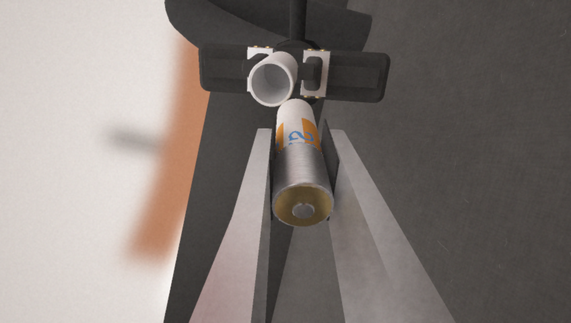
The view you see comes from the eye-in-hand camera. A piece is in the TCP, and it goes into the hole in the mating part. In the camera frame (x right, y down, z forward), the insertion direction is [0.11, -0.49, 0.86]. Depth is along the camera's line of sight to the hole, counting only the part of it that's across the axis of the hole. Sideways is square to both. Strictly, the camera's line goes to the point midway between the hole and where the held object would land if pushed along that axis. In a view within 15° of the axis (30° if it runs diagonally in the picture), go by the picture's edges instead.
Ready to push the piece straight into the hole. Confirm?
Not yet. Tilt the piece's rear end 8° to the left and 2° toward the viewer, pivoting on its tip. Shift the piece 13.7 mm to the left and 5.9 mm toward the viewer. Then slide it straight in.

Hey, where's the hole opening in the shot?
(270, 84)

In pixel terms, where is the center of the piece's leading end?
(295, 115)

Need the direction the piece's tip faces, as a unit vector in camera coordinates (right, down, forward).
[0.00, -0.57, 0.82]

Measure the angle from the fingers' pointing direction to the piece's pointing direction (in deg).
0°

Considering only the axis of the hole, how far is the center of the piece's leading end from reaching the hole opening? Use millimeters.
4.9 mm

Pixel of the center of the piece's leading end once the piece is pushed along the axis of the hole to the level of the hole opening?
(296, 111)

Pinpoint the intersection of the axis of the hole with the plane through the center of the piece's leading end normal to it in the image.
(268, 87)
